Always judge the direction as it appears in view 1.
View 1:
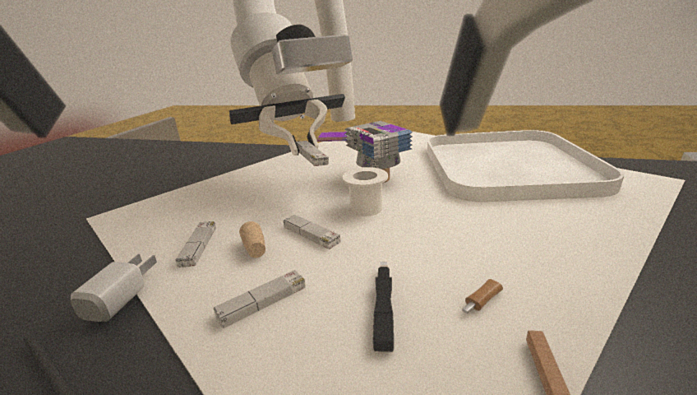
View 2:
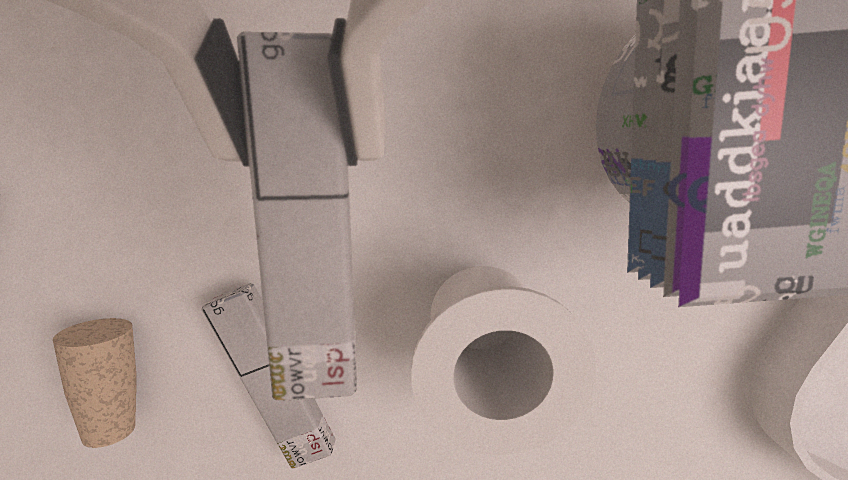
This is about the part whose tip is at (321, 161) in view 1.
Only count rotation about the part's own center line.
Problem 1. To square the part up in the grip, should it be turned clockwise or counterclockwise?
counterclockwise
